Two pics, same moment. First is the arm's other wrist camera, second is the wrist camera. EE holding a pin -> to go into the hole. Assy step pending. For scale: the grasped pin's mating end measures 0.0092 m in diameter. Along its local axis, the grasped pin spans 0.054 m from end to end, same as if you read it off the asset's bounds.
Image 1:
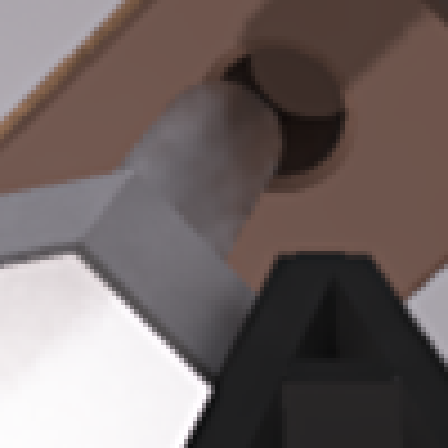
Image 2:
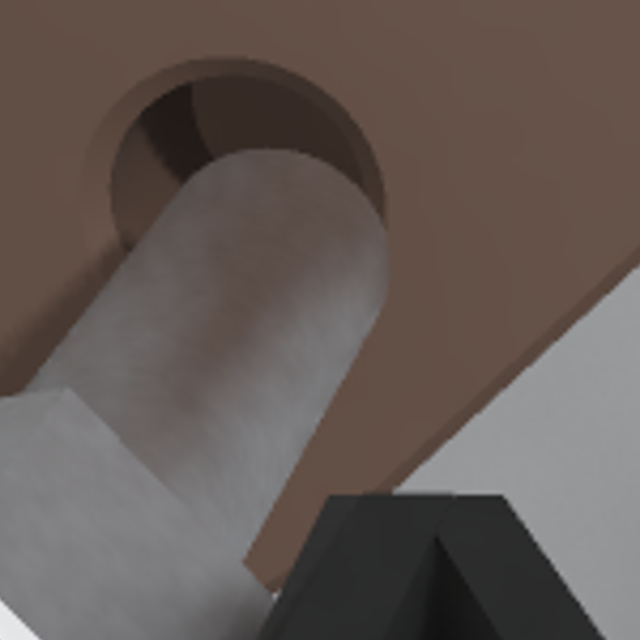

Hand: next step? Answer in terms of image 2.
Shift the pin 3.0 mm to the left. Then slide it straight in.
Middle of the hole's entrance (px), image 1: (276, 116)
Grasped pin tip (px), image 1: (219, 140)
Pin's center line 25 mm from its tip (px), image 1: (147, 250)
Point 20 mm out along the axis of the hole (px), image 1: (225, 200)
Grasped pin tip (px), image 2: (274, 260)
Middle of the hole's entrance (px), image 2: (232, 205)
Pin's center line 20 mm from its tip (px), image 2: (153, 444)
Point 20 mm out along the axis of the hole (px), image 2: (123, 360)
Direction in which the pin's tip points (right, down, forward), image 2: [0.02, -0.28, 0.96]
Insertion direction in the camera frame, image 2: [0.00, -0.26, 0.97]
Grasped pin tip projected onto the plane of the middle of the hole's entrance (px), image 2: (306, 210)
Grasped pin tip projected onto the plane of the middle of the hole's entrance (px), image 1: (237, 113)
